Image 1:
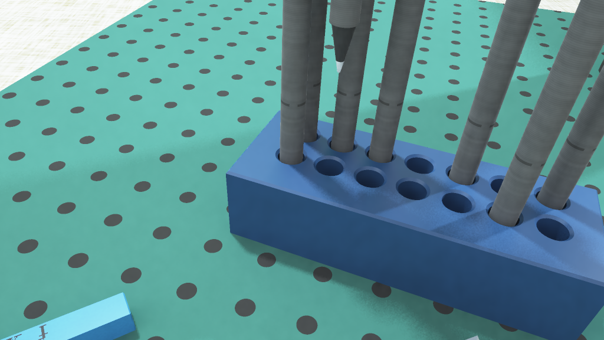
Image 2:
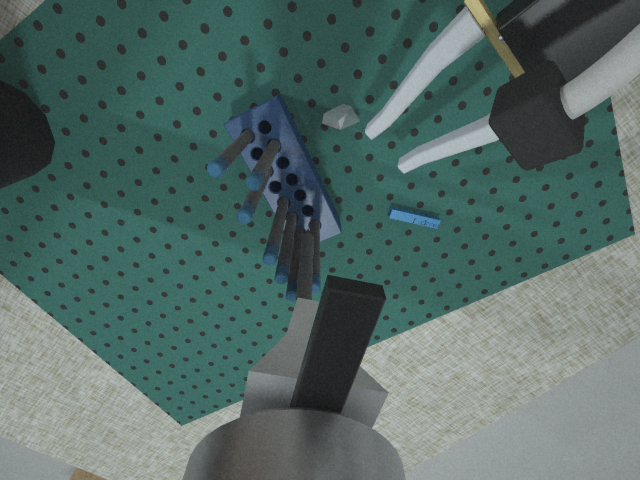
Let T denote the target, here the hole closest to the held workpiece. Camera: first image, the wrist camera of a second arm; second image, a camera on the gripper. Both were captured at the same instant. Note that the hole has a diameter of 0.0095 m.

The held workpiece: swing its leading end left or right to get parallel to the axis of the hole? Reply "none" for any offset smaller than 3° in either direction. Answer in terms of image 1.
none
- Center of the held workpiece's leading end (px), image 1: (338, 72)
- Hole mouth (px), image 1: (329, 165)
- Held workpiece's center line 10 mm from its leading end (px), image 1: (342, 39)
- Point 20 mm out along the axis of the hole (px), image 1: (335, 115)
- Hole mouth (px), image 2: (307, 210)
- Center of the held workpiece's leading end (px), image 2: (308, 228)
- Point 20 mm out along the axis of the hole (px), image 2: (306, 220)
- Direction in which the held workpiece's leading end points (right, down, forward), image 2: [-0.01, -0.46, 0.89]
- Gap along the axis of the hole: 36 mm
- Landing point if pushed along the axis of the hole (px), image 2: (309, 210)
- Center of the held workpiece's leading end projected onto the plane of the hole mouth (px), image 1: (328, 168)
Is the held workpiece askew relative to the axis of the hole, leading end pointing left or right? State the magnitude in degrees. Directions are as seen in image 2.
0.0°
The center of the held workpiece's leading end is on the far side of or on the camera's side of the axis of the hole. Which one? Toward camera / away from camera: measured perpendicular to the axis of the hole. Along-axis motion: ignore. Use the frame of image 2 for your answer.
Camera's side
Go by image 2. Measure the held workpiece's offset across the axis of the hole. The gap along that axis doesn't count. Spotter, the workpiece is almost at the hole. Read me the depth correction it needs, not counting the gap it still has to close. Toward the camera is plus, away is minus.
-1 mm
